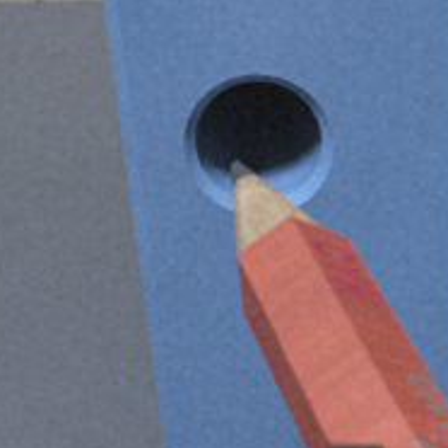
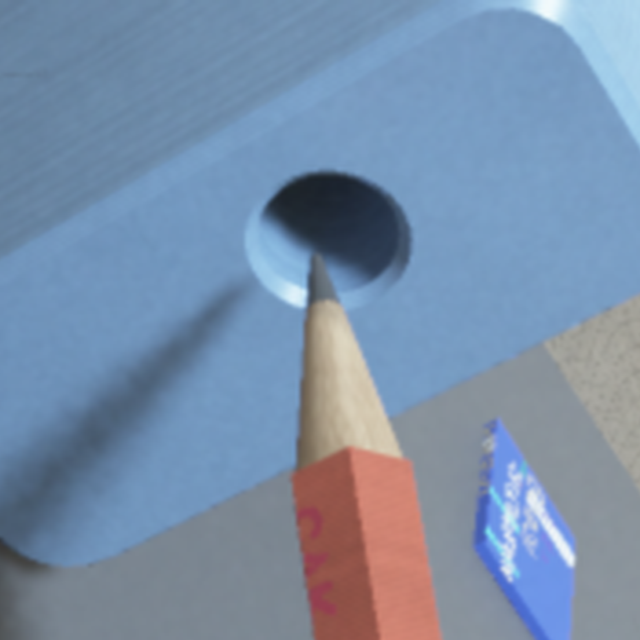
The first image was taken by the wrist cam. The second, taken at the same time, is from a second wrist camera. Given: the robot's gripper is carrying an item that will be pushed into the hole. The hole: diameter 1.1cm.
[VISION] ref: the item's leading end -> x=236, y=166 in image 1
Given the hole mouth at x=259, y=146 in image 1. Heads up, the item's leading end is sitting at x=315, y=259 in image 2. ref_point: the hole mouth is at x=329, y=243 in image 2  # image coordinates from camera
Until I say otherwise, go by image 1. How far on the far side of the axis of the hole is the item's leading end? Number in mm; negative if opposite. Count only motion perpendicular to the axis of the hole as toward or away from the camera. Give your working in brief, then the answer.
Image 1: leading end at x=236, y=166, hole at x=259, y=146
Image 2: leading end at x=315, y=259, hole at x=329, y=243
Let g be the gap along the axis, d the offset away from image 1's camera, and s the offset to the right in image 1
s ≈ -2.0 mm
In image 1 it looks 1.6 mm out along the axis: 0.39 g + 0.92 d + 0.01 s = 1.6
In image 2 it looks 1.1 mm out along the axis: 0.62 g + 0.39 d + 0.69 s = 1.1
Solving: g = 3.9 mm, d = 0.1 mm
So: 0.1
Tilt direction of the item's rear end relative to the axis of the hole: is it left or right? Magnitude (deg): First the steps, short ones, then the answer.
Leading end at x=236, y=166
30 mm back along its center line: x=324, y=329
If it were straight, that would be at x=241, y=338
The difference has a component of 83.3 px right
At about 13.8 px/mm, that's 83.3 / 13.8 = 6.0 mm
Its rear end leans asin(6.0 / 30) = 12° that way, so its leading end points left
So: right, 12°
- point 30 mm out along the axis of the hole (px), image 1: x=267, y=311
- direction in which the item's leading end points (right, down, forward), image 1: [-0.32, -0.57, 0.76]
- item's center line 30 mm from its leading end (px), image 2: x=369, y=594
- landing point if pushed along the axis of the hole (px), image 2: x=314, y=224
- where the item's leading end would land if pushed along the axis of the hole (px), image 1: x=236, y=147
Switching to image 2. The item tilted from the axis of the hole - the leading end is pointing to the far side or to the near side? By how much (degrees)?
near side, 10°
